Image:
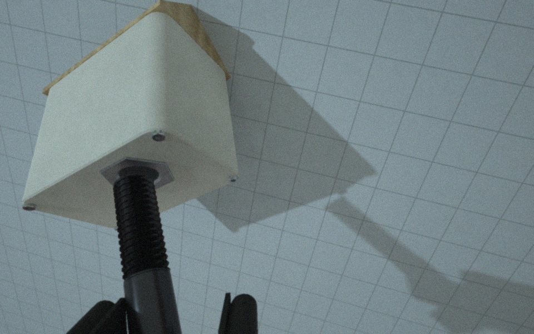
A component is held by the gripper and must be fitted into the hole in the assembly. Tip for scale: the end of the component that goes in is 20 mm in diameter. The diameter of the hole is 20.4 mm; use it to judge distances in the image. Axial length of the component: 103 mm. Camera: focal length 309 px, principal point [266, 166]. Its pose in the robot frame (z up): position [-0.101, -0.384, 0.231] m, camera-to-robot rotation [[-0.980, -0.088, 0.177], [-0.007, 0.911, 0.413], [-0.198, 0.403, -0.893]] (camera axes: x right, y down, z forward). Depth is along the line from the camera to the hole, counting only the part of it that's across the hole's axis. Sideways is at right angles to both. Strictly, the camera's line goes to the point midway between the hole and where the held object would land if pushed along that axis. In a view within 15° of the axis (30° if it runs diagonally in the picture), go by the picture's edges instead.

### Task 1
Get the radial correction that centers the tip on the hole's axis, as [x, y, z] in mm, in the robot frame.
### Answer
[0.3, 4.9, -3.6]
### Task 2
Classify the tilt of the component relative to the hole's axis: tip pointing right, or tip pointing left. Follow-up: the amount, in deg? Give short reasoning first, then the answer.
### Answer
Tip at [133, 183]
50 mm back along its center line: [147, 277]
If it were straight, that would be at [128, 284]
The difference has a component of 19.1 px right
At about 2.49 px/mm, that's 19.1 / 2.49 = 7.7 mm
Its rear end leans asin(7.7 / 50) = 9° that way, so its tip points left
So: left, 9°
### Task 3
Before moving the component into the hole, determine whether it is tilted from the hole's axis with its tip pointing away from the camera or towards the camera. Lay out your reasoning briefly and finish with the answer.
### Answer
Tip at [133, 183]
50 mm back along its center line: [147, 277]
If it were straight, that would be at [128, 284]
The difference has a component of 2.7 px towards the camera
At about 0.52 px/mm, that's 2.7 / 0.52 = 5.2 mm
Its rear end leans asin(5.2 / 50) = 6° that way, so its tip points away from the camera
So: away
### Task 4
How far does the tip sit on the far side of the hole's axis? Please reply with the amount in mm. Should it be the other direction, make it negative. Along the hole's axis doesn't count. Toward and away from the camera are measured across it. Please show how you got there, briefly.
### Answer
Tip at [133, 183], hole at [139, 177]
Gap along the axis ≈ 7.0 mm
Pushed straight in, it lands at [134, 171]
Its miss has a component of 5.1 px towards the camera
Scale that way ≈ 0.92 px/mm
Offset = 5.1 / 0.92 = 5.5 mm
So: -5.5
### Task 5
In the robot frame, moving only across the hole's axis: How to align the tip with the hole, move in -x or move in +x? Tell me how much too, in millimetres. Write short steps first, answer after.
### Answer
Move right ≈ 2.5 mm, along [-0.84, 0.20, -0.51]
Move away from the camera ≈ 5.5 mm, along [0.44, 0.79, -0.42]
x: 2.5 × -0.84 + 5.5 × 0.44 = 0.3 mm
So: +x, 0.3 mm
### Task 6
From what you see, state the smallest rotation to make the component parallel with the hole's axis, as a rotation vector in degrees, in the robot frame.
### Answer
[-1, 8, -7]
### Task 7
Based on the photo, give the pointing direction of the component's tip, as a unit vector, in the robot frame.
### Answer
[0.49, -0.51, -0.70]
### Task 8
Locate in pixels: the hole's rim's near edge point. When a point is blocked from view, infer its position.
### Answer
[139, 167]
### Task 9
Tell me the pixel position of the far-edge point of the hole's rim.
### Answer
[138, 185]
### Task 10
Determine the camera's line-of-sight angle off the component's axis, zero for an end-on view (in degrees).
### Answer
56°
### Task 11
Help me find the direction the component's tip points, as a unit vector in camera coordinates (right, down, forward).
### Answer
[-0.34, -0.79, 0.50]
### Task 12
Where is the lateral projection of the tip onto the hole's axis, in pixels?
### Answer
[138, 188]
